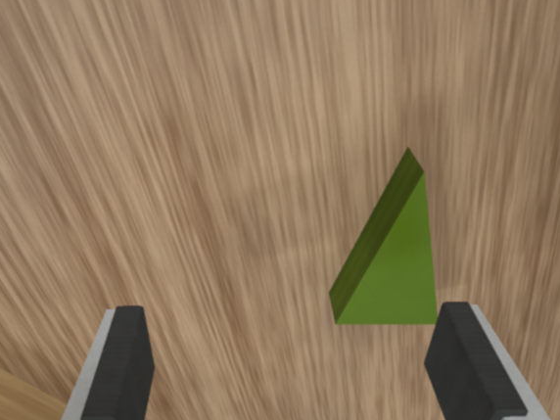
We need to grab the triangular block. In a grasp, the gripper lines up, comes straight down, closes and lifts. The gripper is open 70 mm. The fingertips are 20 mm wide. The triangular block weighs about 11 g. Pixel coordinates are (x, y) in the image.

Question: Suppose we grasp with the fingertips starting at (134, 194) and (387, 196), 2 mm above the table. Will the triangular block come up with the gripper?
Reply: No
